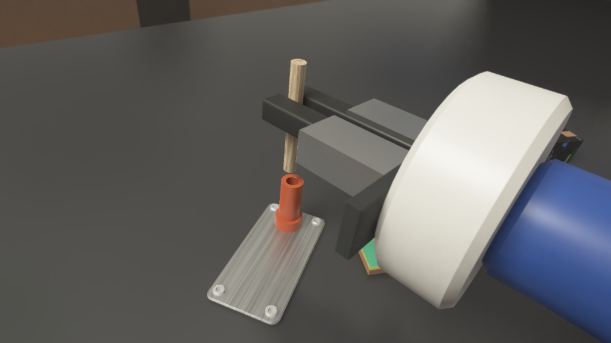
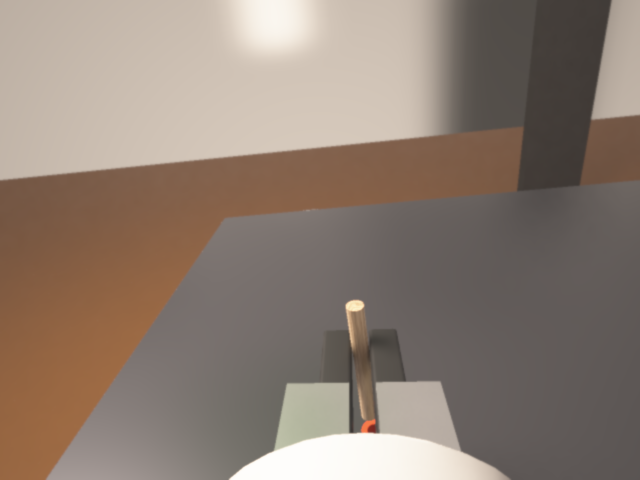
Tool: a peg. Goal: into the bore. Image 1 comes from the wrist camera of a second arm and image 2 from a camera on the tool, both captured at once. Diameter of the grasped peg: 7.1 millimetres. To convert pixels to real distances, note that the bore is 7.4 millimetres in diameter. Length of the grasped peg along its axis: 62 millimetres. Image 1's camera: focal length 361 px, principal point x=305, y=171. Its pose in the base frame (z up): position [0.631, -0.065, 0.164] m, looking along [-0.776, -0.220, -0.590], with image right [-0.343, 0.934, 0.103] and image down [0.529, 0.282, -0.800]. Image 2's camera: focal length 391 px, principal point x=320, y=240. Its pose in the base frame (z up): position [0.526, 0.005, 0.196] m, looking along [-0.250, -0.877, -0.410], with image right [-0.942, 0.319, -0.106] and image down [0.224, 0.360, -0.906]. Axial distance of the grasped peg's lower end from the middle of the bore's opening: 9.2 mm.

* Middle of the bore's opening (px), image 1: x=292, y=180
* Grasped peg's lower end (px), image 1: x=289, y=168
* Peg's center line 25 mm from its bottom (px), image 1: x=293, y=130
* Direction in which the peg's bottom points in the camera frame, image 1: [-0.09, 0.77, 0.63]
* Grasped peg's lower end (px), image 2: x=369, y=414
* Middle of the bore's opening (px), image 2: x=375, y=430
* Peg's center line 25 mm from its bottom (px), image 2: x=364, y=374
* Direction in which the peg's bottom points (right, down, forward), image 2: [0.15, 0.89, 0.43]
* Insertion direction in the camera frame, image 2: [0.11, 0.91, 0.41]
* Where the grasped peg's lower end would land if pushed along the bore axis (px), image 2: x=370, y=428
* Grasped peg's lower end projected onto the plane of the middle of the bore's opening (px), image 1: x=288, y=181

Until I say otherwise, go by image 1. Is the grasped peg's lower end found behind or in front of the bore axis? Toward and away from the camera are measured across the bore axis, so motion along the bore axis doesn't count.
In front

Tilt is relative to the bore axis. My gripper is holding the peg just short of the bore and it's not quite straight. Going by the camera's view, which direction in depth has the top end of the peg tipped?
Toward the camera

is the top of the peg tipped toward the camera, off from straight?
yes

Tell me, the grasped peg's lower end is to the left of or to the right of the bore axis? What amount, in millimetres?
2 mm left

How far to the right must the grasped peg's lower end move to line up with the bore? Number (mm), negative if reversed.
2

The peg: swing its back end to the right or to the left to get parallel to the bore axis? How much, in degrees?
1° right
